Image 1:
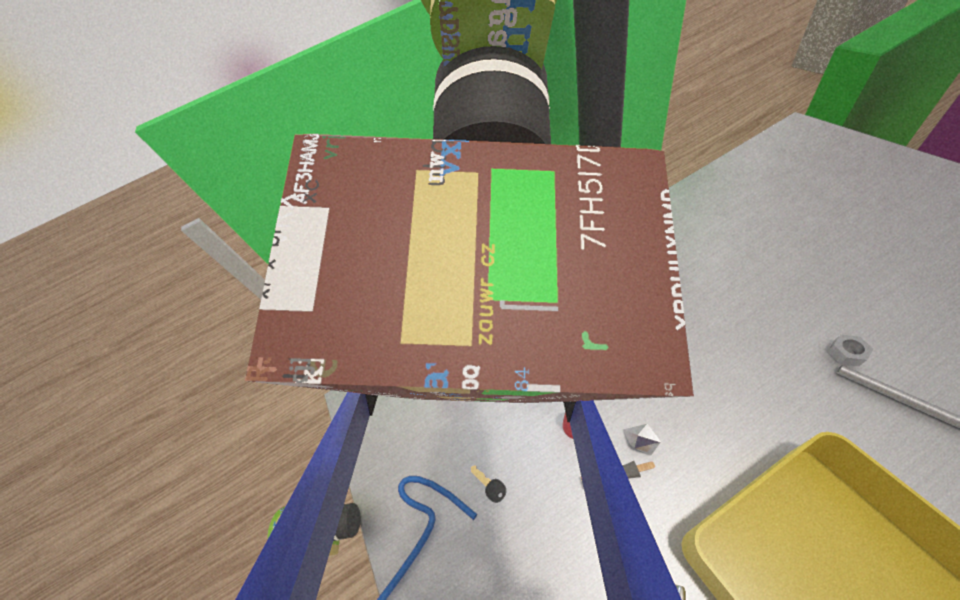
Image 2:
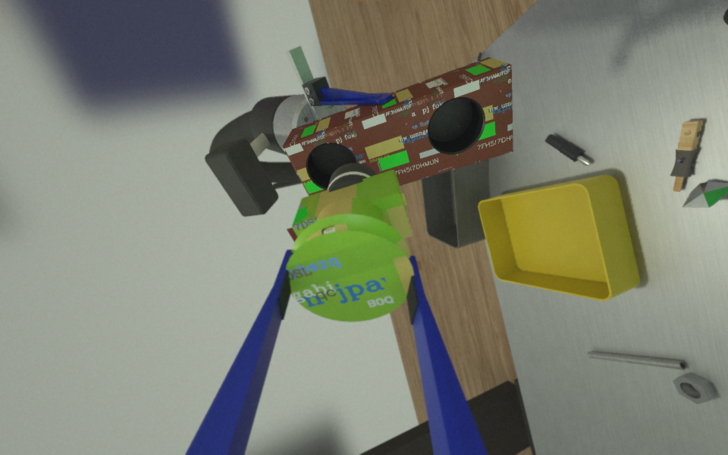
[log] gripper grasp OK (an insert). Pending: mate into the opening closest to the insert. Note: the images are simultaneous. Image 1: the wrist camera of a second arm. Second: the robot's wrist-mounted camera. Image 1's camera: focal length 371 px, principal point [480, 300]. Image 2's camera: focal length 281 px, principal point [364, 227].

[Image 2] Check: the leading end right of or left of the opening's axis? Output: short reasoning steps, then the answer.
Leading end at [354, 186], opening at [332, 168]
Gap along the axis ≈ 22.7 mm
Pushed straight in, it lands at [355, 168]
Its miss has a component of 22.8 px right
Scale that way ≈ 1.59 px/mm
Offset = 22.8 / 1.59 = 14.3 mm
Answer: right
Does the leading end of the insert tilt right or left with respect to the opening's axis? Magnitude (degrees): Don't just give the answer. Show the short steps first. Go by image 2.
Leading end at [354, 186]
50 mm back along its center line: [352, 240]
If it were straight, that would be at [353, 243]
The difference has a component of 2.1 px left
At about 2.34 px/mm, that's 2.1 / 2.34 = 0.9 mm
Its rear end leans asin(0.9 / 50) = 1° that way, so its leading end points right
Answer: 1° right
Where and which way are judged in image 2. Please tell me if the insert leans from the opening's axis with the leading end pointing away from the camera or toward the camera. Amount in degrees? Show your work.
If it were straight, the insert would be seen about 29° from end-on
It's seen about 27° from end-on
Its rear end leans 29 - 27 = 2° toward the camera, so its leading end points away from the camera
Answer: 2° away
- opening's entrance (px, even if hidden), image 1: [466, 218]
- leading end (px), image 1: [491, 162]
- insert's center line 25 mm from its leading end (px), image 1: [490, 81]
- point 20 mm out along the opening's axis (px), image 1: [470, 132]
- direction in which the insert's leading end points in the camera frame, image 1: [0.00, 0.96, -0.27]
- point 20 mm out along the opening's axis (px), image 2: [329, 183]
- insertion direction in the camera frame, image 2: [-0.02, -0.60, 0.80]
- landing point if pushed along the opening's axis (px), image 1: [489, 247]
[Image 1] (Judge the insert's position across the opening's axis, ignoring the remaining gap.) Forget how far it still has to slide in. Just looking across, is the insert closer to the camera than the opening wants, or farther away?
farther away
